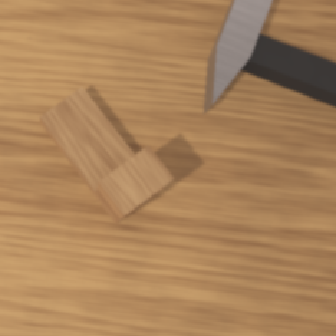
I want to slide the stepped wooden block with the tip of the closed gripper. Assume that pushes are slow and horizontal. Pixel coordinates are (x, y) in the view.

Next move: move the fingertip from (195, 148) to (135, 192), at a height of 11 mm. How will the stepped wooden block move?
It slides, and turns clockwise by about 40° (seen from above).
